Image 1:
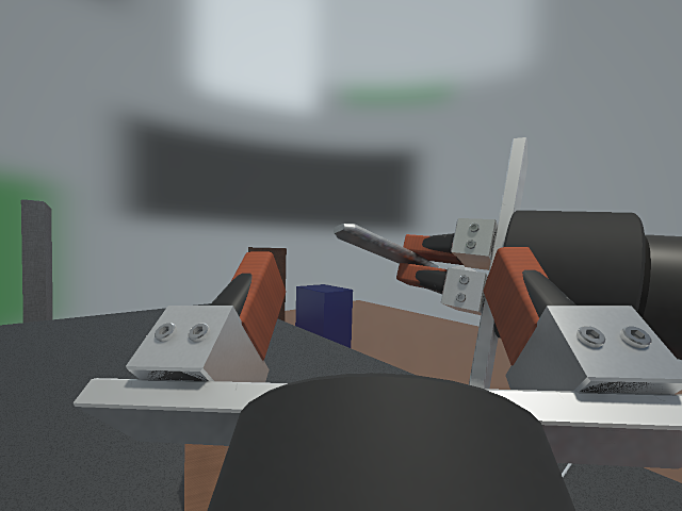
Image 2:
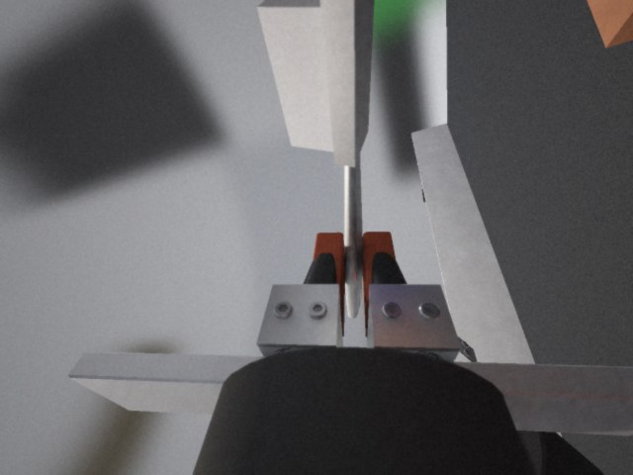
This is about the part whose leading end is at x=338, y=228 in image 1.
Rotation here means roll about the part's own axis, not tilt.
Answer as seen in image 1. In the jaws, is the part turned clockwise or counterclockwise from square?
Counterclockwise

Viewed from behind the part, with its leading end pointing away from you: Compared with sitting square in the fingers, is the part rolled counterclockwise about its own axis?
No

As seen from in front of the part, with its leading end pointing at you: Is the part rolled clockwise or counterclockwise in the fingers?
Counterclockwise

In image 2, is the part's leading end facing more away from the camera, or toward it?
Away
